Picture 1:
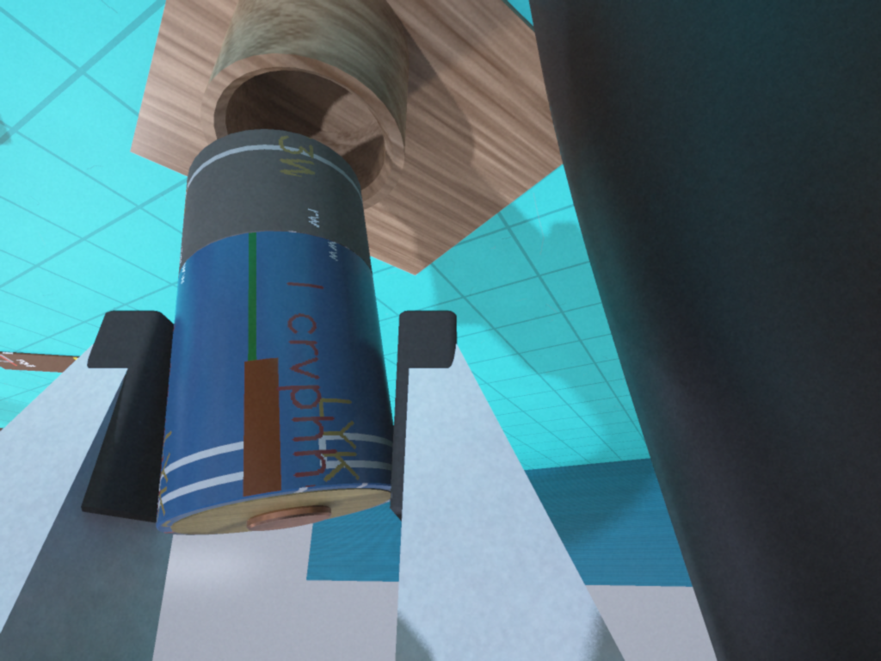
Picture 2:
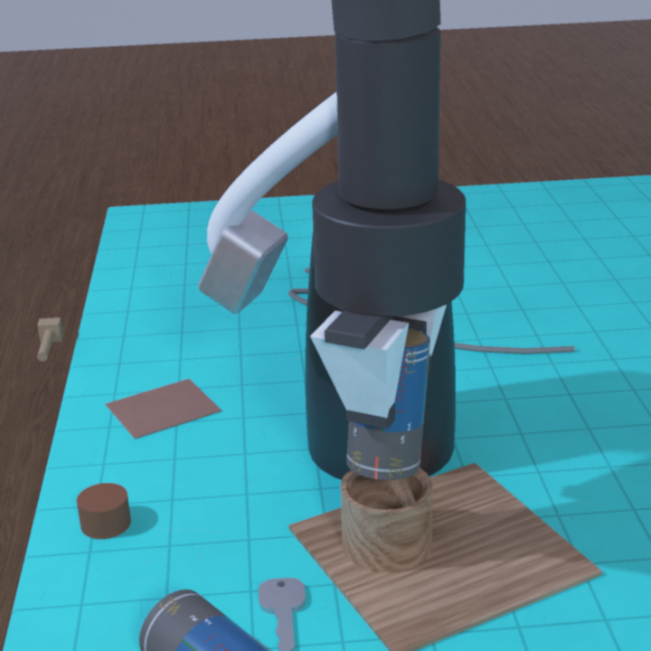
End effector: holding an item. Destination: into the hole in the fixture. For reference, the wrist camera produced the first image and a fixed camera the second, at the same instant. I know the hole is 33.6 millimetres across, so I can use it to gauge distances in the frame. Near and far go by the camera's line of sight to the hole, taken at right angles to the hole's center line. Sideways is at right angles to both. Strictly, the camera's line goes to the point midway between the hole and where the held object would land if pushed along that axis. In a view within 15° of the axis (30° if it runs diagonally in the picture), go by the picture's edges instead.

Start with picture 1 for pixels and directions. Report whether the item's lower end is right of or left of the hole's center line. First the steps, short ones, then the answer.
Tip at (279,196), hole at (307,150)
Gap along the axis ≈ 13.6 mm
Pushed straight in, it lands at (289,149)
Its miss has a component of 17.4 px left
Scale that way ≈ 4.96 px/mm
Offset = 17.4 / 4.96 = 3.5 mm
So: Left

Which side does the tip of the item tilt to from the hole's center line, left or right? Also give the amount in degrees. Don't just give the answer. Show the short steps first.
Tip at (279,196)
50 mm back along its center line: (287,438)
If it were straight, that would be at (226,443)
The difference has a component of 58.4 px right
At about 6.9 px/mm, that's 58.4 / 6.9 = 8.5 mm
Its back end leans asin(8.5 / 50) = 10° that way, so its tip points left
So: Left, 10°

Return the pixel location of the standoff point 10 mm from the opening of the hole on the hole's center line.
(300,184)

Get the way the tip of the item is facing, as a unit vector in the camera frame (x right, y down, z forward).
[-0.18, -0.88, 0.44]

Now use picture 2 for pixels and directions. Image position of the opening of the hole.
(386,485)

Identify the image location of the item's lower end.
(383,464)

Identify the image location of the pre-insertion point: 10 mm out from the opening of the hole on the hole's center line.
(386,467)

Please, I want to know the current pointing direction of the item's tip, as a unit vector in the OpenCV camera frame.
[-0.05, 0.95, 0.30]

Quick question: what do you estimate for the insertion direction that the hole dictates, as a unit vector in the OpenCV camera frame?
[0.03, 0.89, 0.45]

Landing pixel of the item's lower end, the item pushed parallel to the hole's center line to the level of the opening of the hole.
(383,490)

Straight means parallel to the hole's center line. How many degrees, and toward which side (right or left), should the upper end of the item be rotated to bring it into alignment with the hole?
4° to the left
